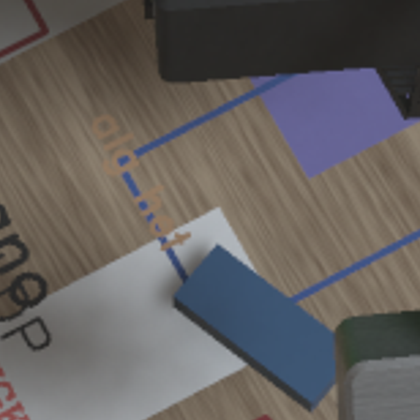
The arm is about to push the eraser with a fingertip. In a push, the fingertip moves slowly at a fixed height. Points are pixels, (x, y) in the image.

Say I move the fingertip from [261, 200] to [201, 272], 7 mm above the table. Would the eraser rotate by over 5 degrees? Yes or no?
Yes
